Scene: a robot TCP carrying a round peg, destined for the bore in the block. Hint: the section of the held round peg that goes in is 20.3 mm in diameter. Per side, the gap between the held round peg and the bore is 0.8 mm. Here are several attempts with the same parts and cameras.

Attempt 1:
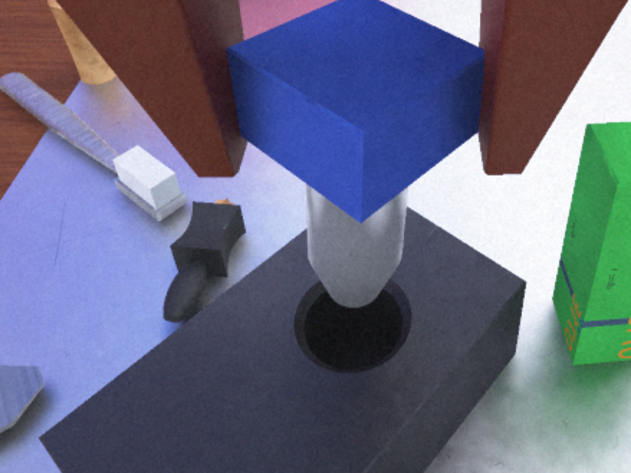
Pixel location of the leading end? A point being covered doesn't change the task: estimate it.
(354, 284)

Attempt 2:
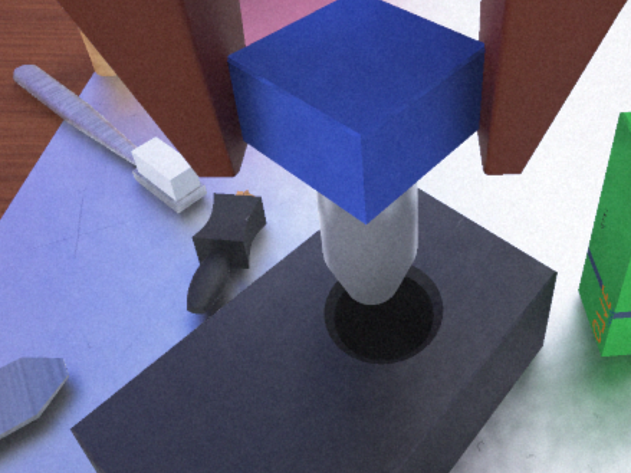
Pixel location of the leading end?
(372, 281)

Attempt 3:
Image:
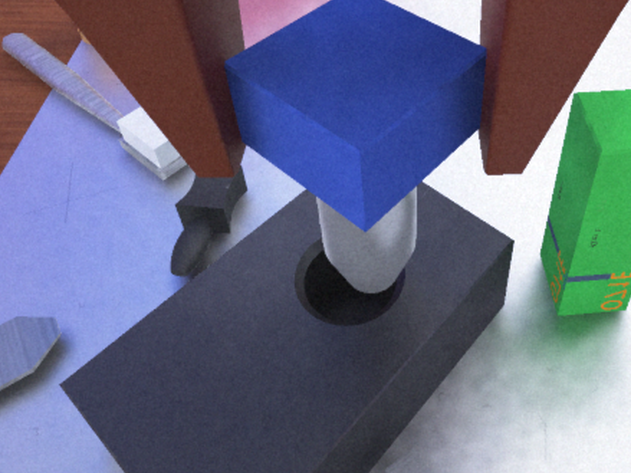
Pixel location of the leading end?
(372, 269)

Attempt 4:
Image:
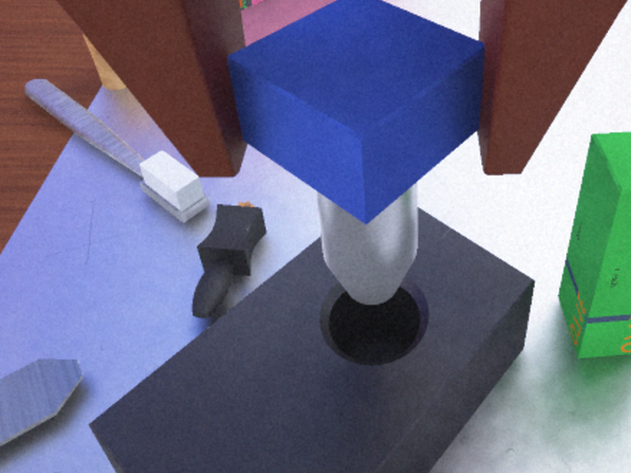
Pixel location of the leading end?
(372, 281)

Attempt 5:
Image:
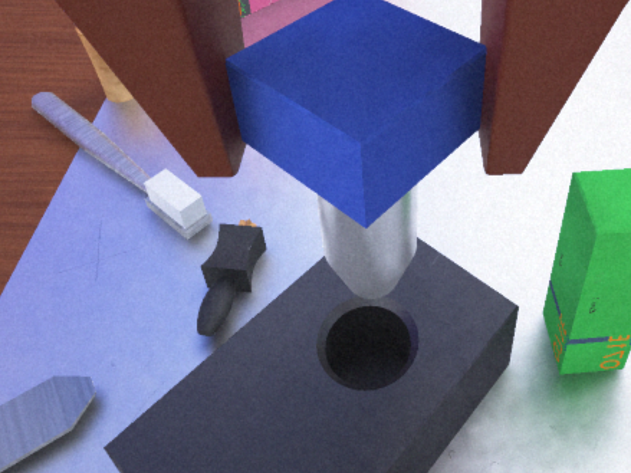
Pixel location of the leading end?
(372, 275)

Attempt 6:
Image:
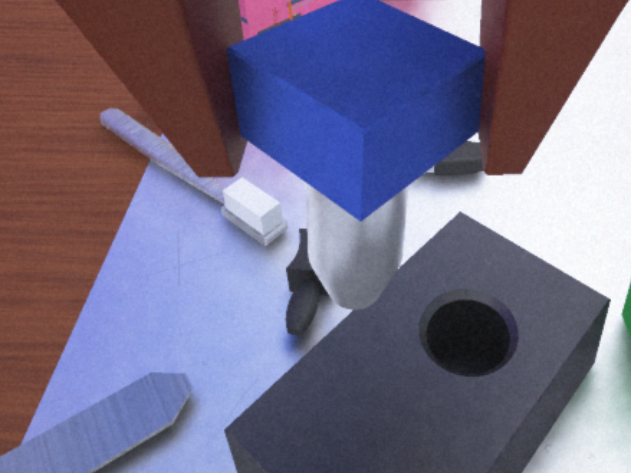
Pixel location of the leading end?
(355, 287)

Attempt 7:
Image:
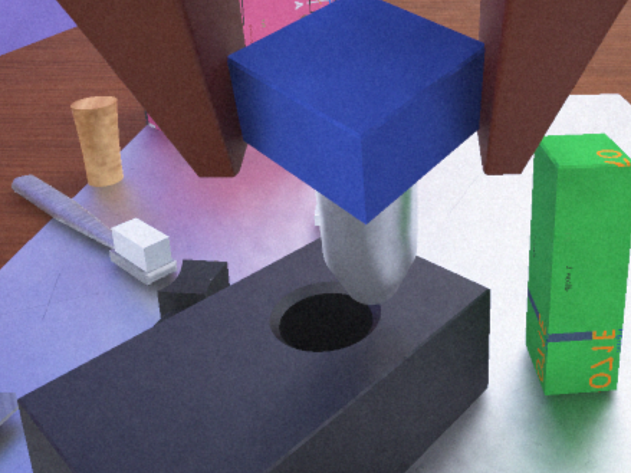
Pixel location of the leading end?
(372, 281)

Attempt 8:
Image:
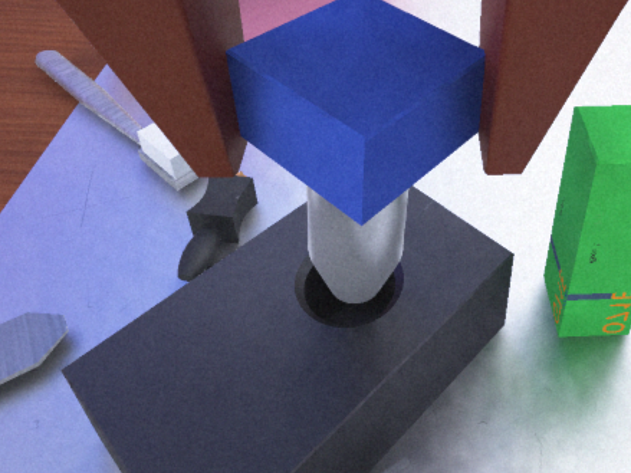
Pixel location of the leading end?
(355, 280)
